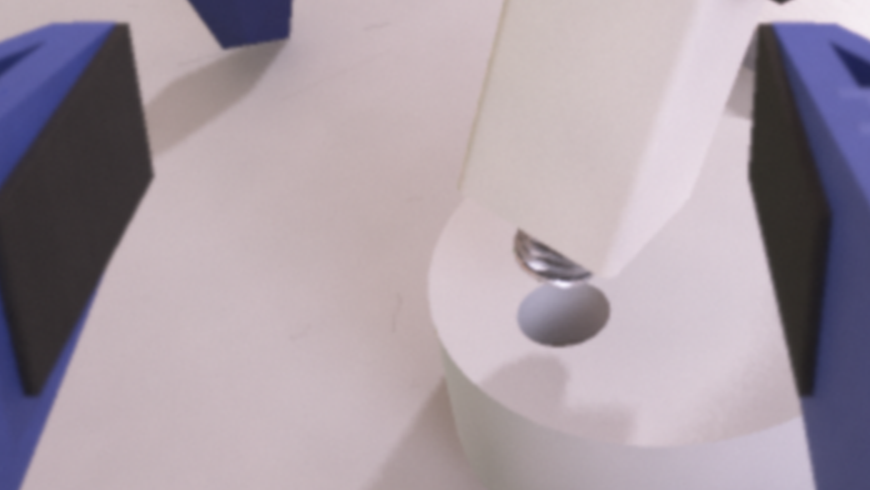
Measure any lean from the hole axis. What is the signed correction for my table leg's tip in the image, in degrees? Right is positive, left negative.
19°
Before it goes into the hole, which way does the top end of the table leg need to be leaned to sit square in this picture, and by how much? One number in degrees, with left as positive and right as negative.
19°
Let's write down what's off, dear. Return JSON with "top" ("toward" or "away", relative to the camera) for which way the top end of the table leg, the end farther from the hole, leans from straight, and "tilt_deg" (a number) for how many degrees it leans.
{"top": "toward", "tilt_deg": 2}
